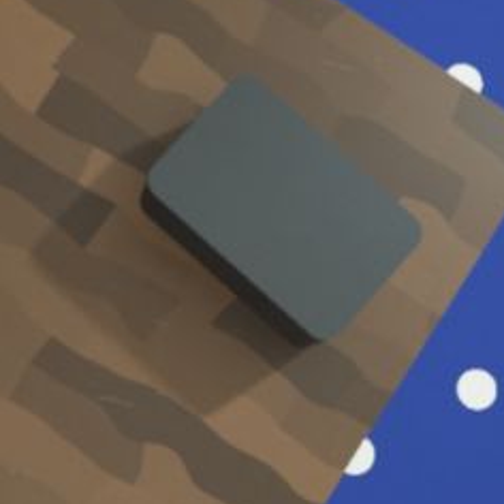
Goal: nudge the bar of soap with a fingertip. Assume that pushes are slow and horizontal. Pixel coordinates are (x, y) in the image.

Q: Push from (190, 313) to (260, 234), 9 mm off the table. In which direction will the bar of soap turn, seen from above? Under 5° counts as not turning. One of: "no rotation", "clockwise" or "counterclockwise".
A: no rotation
